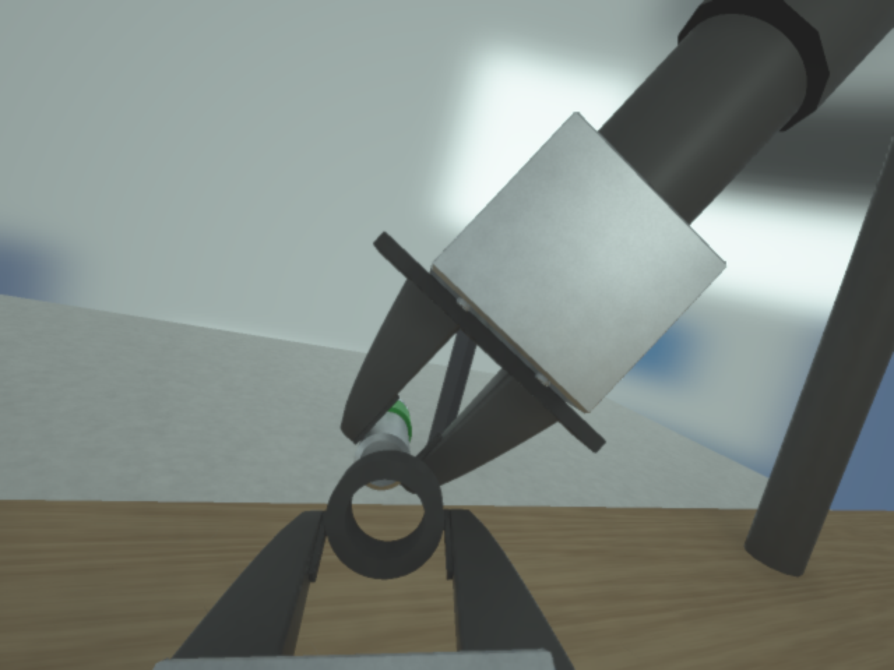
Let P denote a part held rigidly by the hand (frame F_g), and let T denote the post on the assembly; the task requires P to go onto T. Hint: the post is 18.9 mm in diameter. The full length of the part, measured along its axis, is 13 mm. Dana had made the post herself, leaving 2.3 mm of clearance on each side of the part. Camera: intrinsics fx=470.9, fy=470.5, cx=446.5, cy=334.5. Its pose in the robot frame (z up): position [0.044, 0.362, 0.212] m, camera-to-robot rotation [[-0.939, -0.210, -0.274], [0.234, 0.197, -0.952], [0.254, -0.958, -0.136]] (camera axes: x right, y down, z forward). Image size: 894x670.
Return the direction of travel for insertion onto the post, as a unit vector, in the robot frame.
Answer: [-0.18, -0.96, -0.19]
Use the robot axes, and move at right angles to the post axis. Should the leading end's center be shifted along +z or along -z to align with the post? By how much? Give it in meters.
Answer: +z, 0.0118 m
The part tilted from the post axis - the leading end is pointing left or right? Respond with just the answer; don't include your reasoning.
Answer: Right
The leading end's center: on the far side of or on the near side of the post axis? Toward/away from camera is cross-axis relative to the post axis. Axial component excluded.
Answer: Far side
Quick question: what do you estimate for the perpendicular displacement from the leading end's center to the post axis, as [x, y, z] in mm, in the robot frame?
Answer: [4.6, -3.2, 11.8]
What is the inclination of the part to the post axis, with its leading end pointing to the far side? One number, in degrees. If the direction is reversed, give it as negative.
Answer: -1
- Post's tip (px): [382, 463]
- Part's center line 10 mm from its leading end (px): [386, 515]
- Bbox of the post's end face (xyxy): [359, 440, 405, 486]
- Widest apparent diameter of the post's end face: 47 px
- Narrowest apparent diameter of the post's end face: 45 px
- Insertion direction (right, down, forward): [-0.11, 0.03, 0.99]
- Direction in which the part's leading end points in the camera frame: [-0.04, 0.01, 1.00]
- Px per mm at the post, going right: 3.1
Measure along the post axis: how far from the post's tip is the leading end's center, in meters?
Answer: Hard to tell when looking along the axis: probably 0.0000 to 0.0140 m. A side view would settle it.
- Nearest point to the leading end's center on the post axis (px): [382, 464]
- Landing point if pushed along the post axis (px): [388, 502]
